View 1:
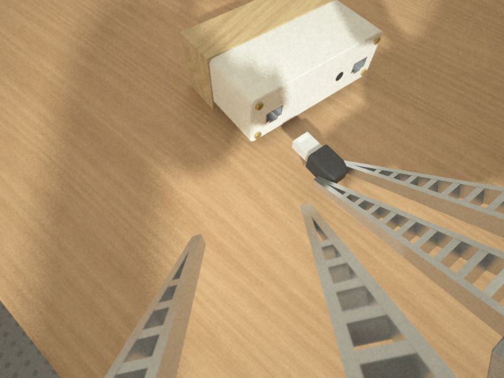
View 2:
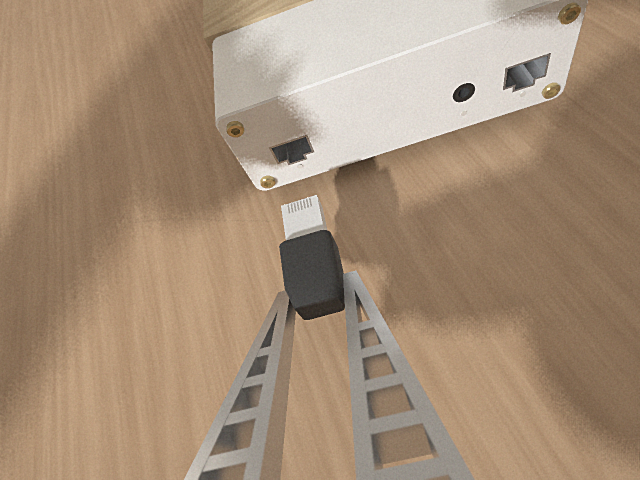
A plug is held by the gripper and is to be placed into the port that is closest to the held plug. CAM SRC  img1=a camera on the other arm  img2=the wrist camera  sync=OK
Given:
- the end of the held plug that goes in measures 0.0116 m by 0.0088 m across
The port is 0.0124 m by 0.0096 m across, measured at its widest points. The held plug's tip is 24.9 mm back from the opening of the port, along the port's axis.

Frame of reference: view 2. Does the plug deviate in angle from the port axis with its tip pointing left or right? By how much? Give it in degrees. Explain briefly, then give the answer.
Tip at [301, 205]
30 mm back along its center line: [317, 291]
If it were straight, that would be at [317, 291]
The difference has a component of 0.0 px right
At about 3.66 px/mm, that's 0.0 / 3.66 = 0.0 mm
Its rear end leans asin(0.0 / 30) = 0° that way
Final answer: 0 deg
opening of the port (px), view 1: [274, 114]
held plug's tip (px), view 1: [299, 139]
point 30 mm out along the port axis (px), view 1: [304, 144]
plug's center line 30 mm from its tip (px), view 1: [333, 172]
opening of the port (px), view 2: [291, 149]
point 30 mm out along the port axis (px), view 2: [304, 219]
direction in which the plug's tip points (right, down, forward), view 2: [-0.16, -0.82, 0.55]
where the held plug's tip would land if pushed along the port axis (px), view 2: [291, 149]
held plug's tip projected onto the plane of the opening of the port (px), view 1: [274, 114]
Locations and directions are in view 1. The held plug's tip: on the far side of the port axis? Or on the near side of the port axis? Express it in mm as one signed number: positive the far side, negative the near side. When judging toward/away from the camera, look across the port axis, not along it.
0.0
